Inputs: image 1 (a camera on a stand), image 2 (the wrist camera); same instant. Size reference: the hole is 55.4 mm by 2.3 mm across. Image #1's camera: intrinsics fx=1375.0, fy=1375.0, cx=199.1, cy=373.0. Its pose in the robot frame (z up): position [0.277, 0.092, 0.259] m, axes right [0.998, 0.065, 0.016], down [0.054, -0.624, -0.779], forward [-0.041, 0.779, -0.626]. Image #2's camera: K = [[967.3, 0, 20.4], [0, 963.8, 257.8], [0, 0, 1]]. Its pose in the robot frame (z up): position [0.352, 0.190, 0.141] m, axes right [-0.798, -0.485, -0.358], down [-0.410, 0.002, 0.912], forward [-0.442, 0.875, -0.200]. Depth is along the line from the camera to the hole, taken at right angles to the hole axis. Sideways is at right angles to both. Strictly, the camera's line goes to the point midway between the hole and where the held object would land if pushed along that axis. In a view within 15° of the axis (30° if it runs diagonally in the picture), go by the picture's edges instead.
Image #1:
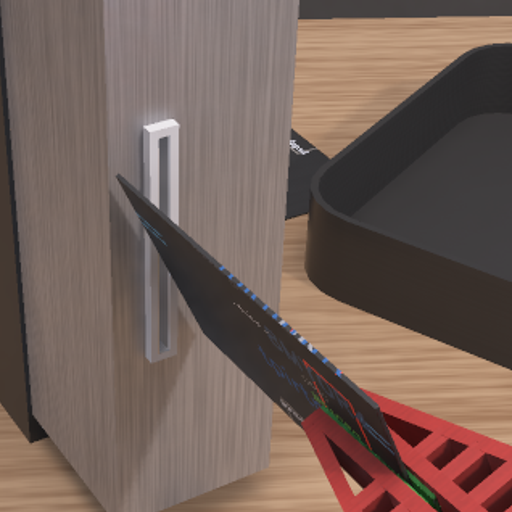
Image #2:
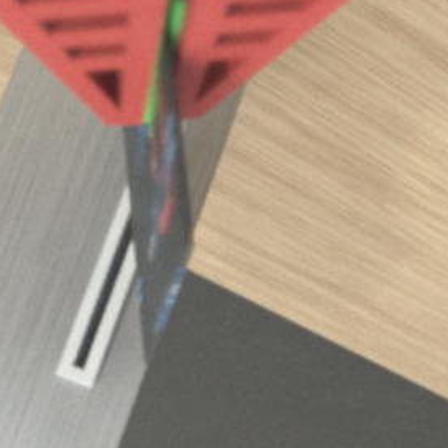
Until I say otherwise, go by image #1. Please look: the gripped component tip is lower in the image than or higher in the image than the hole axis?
Lower

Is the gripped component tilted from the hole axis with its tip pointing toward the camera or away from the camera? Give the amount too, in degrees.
Toward, 1 degree

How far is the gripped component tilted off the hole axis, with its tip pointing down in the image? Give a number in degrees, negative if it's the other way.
+1

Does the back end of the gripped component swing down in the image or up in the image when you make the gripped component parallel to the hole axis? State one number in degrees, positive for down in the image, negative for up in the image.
+1

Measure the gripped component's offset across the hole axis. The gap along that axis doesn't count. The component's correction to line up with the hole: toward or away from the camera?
Toward

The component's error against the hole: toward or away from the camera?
Away

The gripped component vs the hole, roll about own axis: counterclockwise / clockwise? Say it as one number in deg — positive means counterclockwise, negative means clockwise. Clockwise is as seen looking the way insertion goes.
+24

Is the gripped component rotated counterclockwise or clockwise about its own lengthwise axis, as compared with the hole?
Counterclockwise
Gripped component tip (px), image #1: (163, 258)
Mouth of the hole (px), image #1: (164, 250)
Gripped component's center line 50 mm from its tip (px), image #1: (296, 382)
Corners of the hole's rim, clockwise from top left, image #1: (159, 140), (169, 137), (168, 348), (160, 351)
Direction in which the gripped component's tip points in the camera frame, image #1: [-0.53, -0.54, 0.65]
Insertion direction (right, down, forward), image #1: [-0.51, -0.54, 0.66]
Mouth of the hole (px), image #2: (128, 232)
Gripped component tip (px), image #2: (133, 224)
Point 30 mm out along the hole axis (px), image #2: (138, 184)
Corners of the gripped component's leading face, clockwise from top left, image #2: (120, 101), (124, 100), (148, 357), (143, 357)
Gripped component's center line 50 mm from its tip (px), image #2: (146, 127)
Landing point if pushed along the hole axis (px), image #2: (133, 225)
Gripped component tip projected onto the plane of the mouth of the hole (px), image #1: (162, 257)
